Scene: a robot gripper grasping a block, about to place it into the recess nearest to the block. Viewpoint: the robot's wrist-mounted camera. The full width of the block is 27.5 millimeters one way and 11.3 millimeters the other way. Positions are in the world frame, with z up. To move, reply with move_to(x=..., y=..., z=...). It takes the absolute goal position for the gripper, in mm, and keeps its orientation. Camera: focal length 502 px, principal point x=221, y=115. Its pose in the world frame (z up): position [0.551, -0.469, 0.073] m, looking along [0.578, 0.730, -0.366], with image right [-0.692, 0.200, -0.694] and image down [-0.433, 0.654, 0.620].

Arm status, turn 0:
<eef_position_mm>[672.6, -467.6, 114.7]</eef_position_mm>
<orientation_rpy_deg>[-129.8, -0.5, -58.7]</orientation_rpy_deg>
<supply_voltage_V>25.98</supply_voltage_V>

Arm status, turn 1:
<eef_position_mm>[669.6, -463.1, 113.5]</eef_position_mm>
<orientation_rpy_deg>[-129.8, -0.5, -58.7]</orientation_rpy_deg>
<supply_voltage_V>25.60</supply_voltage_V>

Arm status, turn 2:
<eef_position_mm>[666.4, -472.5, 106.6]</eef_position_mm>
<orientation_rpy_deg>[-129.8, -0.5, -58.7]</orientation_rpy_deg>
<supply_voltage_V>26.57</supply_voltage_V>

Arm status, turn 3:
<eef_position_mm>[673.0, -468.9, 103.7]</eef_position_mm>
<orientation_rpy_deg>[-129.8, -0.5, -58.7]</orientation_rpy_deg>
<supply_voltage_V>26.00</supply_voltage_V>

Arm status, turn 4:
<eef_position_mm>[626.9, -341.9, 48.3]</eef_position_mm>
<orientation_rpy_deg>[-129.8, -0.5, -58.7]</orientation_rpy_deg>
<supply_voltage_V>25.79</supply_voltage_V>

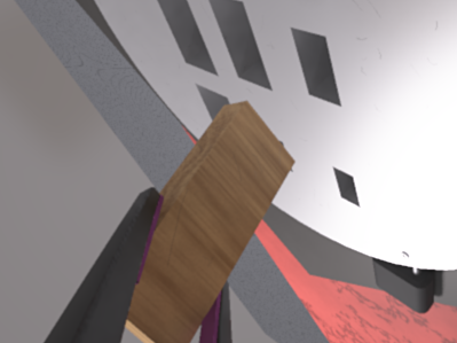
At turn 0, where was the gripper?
[672.6, -467.6, 114.7]

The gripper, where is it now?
[626.9, -341.9, 48.3]

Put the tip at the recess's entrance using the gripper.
move_to(x=632.5, y=-338.9, z=12.0)

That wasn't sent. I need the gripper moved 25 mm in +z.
move_to(x=626.9, y=-341.9, z=73.3)
